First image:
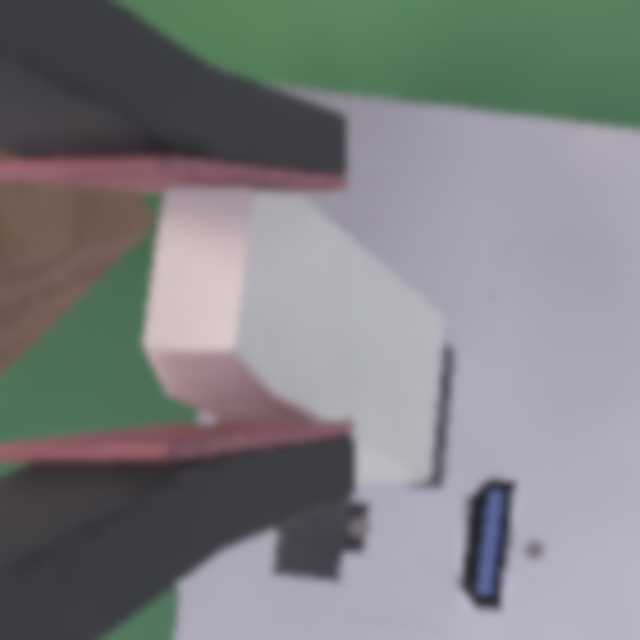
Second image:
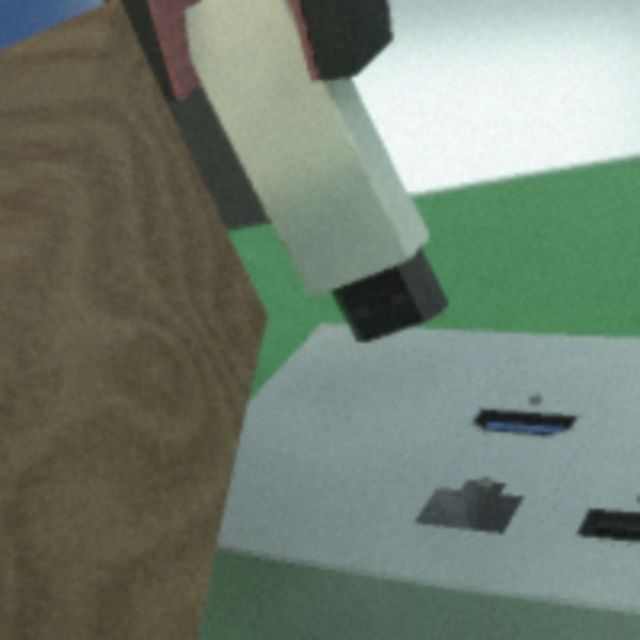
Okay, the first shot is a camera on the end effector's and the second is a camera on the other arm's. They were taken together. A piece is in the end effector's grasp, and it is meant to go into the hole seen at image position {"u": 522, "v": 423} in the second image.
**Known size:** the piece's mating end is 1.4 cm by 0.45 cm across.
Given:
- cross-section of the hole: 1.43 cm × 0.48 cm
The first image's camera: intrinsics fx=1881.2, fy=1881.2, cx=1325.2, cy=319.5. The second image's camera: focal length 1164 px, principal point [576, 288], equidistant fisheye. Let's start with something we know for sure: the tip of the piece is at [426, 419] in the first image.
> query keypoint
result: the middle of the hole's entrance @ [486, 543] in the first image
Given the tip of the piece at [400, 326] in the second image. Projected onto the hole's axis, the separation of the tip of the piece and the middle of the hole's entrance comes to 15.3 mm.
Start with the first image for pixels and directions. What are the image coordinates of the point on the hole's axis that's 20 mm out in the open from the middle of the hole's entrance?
[398, 572]

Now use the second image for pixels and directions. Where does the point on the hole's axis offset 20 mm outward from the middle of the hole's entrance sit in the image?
[495, 295]

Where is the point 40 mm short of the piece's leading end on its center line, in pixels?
[265, 56]

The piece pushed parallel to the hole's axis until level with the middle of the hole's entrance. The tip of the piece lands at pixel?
[425, 420]

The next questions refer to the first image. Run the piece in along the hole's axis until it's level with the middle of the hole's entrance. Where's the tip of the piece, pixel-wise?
[492, 409]

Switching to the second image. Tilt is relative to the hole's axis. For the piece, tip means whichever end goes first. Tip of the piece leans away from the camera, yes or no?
No

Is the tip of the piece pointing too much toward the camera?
Yes

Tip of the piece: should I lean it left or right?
Left.

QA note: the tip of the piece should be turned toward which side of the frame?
Left

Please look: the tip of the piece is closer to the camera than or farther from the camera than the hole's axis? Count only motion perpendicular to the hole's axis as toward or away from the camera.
farther

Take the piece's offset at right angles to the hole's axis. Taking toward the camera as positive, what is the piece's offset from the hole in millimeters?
-6.5 mm

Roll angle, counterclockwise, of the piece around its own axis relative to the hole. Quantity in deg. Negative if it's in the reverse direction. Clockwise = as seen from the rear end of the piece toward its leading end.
8

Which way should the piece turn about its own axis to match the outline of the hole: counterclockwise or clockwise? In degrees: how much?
clockwise, 8°
